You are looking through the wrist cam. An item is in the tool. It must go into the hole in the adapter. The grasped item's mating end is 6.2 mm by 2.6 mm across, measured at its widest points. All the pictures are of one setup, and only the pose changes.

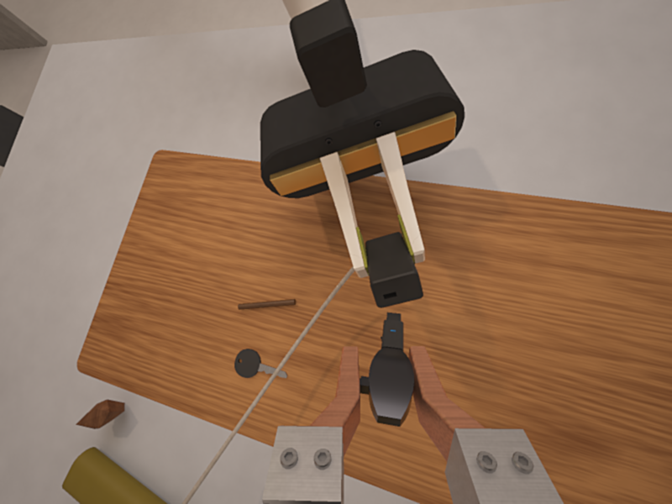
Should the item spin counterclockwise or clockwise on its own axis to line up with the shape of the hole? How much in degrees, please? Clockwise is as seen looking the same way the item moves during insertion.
16.4° counterclockwise
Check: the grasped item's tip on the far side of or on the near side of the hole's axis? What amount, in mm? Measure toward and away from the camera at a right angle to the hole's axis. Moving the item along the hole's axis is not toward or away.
1.3 mm to the far side
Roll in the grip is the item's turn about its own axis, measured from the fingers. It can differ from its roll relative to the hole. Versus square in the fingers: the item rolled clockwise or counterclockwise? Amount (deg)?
0.2° counterclockwise
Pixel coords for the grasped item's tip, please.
(393, 315)
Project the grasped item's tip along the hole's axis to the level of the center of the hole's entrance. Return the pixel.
(390, 297)

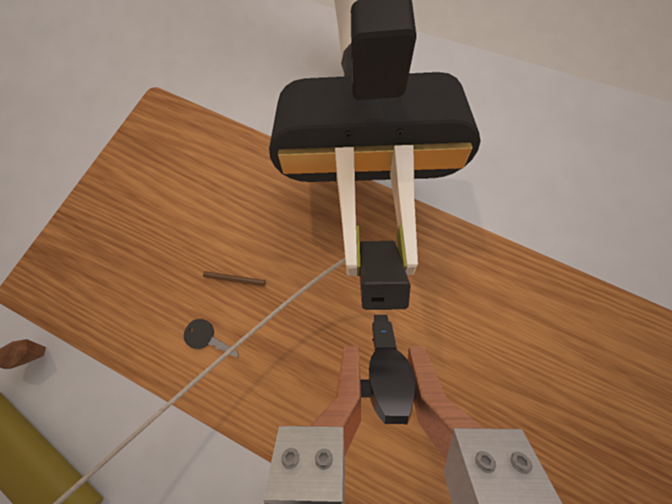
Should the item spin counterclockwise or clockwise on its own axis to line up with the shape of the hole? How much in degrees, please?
0.0°
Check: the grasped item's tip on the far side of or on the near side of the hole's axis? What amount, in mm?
0.0 mm
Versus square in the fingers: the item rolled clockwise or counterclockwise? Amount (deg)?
0.0°
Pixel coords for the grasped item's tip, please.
(380, 316)
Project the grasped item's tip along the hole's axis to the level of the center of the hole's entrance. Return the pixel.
(377, 299)

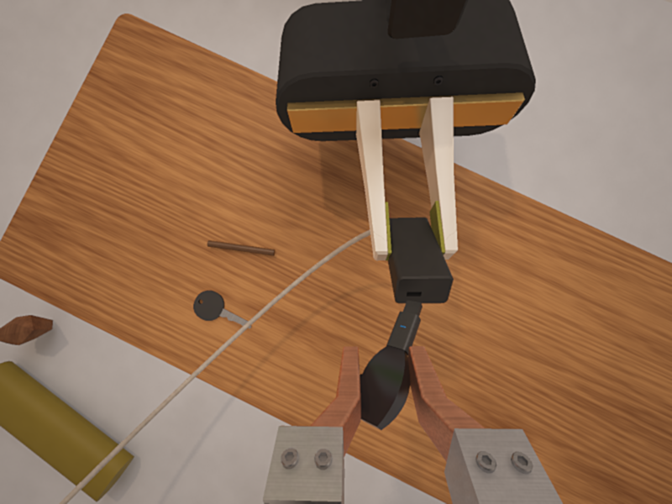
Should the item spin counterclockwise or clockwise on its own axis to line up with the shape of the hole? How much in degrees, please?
22.2° clockwise
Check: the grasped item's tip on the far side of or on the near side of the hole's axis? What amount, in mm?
1.4 mm to the near side
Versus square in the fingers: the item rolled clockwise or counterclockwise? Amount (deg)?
26.6° counterclockwise
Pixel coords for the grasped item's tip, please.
(414, 302)
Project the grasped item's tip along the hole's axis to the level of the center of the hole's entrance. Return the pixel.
(412, 292)

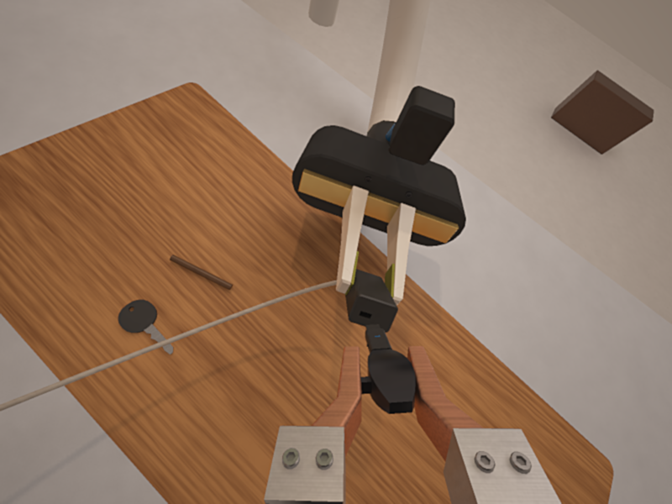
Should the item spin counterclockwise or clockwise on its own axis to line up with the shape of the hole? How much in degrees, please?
21.5° clockwise
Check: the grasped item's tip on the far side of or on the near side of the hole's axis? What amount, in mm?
2.5 mm to the near side
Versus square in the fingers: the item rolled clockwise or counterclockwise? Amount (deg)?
0.4° counterclockwise
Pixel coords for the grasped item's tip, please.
(372, 327)
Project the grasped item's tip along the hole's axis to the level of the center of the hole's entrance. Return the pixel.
(367, 309)

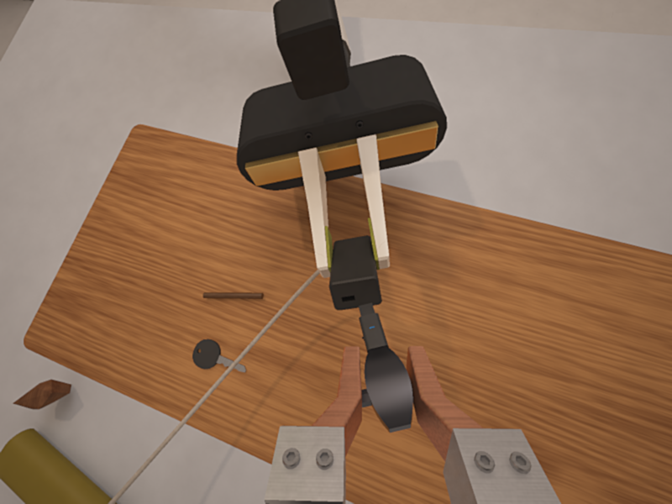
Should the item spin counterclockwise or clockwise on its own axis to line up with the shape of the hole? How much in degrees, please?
0.4° counterclockwise
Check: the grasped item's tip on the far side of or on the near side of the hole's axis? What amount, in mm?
3.3 mm to the near side
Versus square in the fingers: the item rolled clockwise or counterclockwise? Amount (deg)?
7.9° counterclockwise
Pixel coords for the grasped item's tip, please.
(365, 306)
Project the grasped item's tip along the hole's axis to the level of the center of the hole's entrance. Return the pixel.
(364, 292)

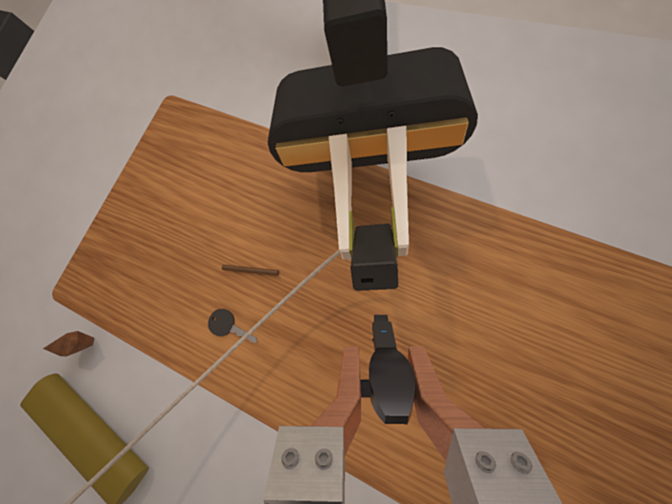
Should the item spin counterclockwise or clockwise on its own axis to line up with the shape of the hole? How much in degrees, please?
5.5° counterclockwise
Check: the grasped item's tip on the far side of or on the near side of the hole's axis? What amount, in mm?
5.6 mm to the far side
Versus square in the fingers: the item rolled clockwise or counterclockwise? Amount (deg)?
0.0°
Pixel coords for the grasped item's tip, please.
(380, 316)
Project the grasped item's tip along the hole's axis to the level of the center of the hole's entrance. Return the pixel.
(379, 289)

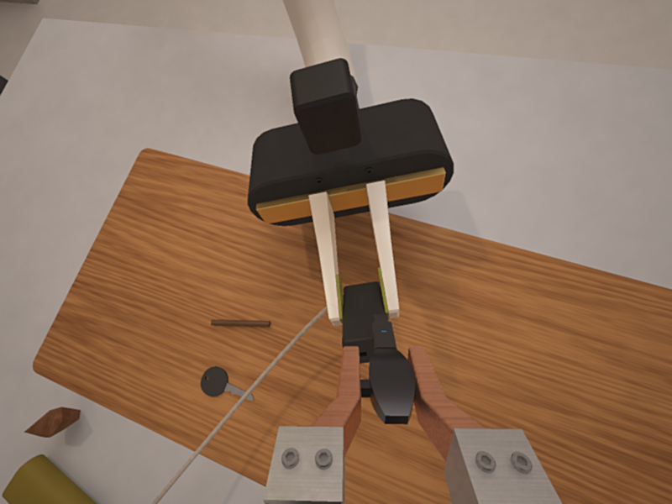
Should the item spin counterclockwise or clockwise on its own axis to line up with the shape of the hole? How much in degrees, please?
9.5° counterclockwise
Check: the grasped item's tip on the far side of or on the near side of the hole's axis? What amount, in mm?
23.4 mm to the near side
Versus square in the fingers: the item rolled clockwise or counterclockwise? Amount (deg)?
0.0°
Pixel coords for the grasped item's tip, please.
(380, 316)
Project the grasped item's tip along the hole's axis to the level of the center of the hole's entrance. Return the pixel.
(380, 315)

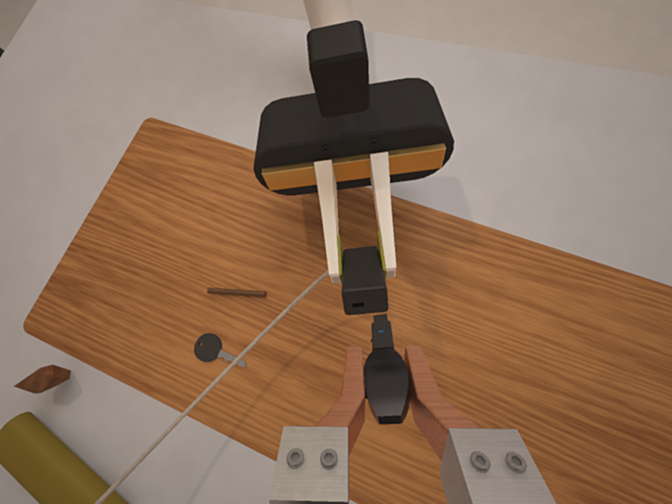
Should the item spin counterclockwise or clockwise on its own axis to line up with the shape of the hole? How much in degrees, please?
2.9° clockwise
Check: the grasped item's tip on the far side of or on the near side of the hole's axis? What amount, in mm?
6.4 mm to the near side
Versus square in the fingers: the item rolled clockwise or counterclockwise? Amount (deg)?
8.7° counterclockwise
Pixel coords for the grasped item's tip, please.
(380, 316)
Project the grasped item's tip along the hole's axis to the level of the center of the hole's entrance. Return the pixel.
(376, 293)
